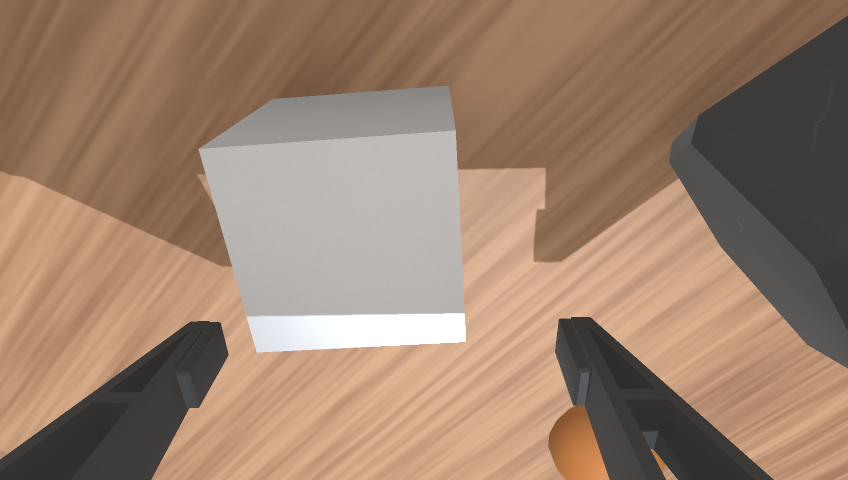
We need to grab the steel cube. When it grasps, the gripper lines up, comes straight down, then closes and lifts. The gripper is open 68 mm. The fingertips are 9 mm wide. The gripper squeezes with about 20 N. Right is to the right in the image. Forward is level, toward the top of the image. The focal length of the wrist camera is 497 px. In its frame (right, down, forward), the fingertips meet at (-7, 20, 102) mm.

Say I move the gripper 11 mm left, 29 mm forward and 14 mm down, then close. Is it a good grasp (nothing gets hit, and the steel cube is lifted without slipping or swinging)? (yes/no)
yes

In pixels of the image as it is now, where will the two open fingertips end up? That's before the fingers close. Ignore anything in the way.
(172, 182) and (503, 176)

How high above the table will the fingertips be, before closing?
10 mm

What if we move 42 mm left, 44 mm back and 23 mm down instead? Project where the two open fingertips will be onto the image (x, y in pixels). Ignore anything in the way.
(138, 410) and (372, 409)

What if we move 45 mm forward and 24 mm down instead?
(229, 91) and (556, 83)

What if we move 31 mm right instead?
(376, 339) and (711, 336)
